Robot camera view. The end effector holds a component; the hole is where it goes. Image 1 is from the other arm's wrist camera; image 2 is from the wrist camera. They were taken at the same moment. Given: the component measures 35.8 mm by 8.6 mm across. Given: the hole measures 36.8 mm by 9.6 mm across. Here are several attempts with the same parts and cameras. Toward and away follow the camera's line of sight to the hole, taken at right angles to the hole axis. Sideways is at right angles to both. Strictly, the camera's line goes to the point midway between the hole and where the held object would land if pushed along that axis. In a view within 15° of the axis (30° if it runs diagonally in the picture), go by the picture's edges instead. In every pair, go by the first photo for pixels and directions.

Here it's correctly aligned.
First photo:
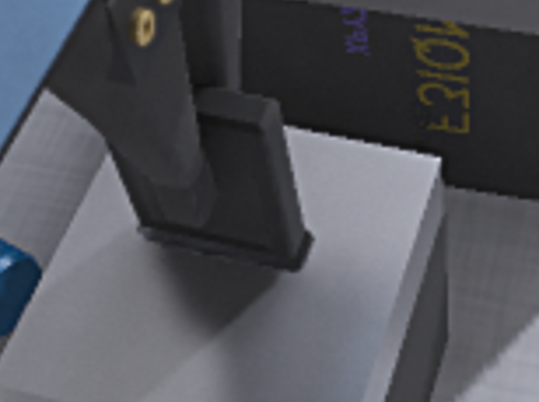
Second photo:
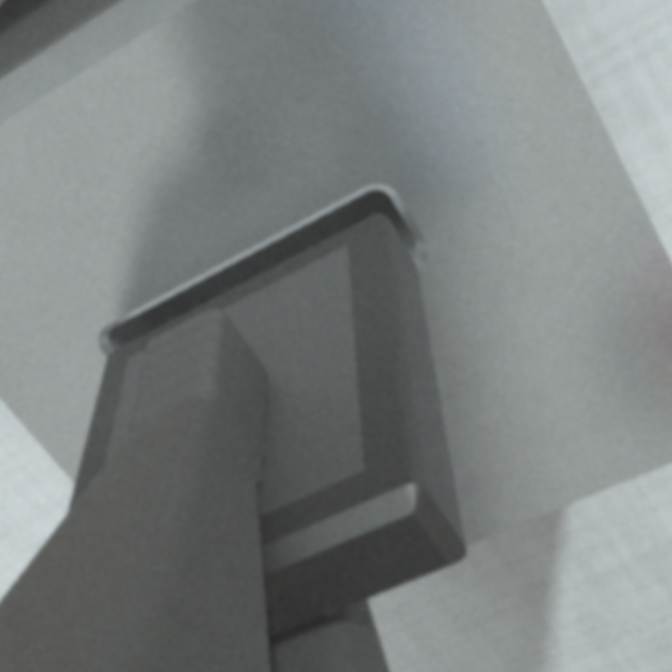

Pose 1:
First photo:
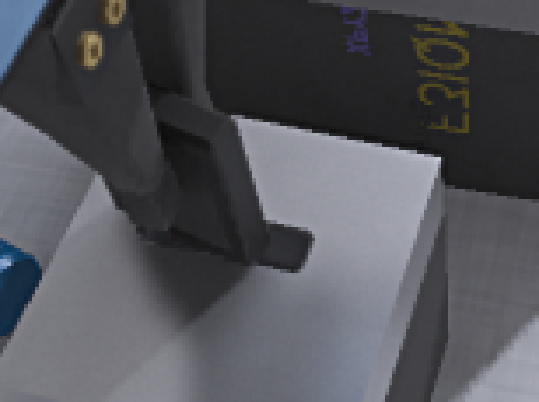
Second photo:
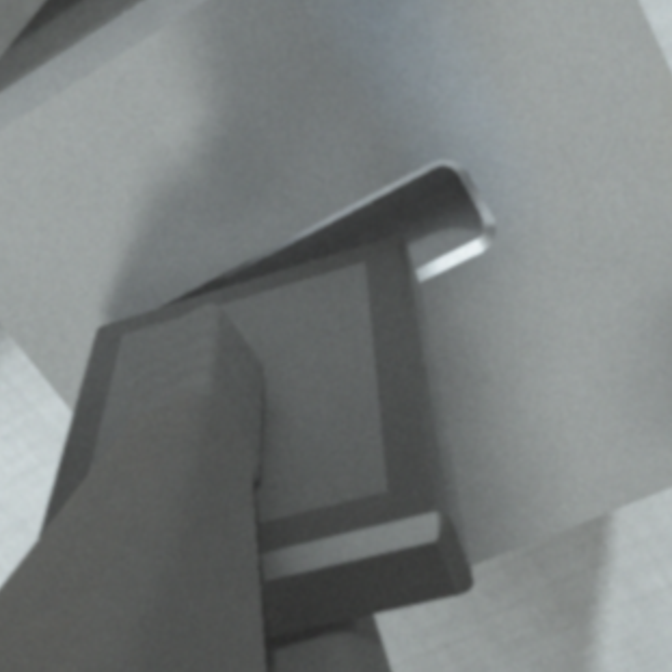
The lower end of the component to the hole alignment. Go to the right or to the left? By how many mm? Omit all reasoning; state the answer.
right, 6 mm
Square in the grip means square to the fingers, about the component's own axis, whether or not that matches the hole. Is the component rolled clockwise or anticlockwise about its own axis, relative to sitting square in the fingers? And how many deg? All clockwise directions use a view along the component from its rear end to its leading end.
clockwise, 12 deg
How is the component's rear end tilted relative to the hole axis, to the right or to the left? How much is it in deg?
left, 1 deg
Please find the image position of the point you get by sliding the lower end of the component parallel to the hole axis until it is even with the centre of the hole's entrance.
(193, 226)
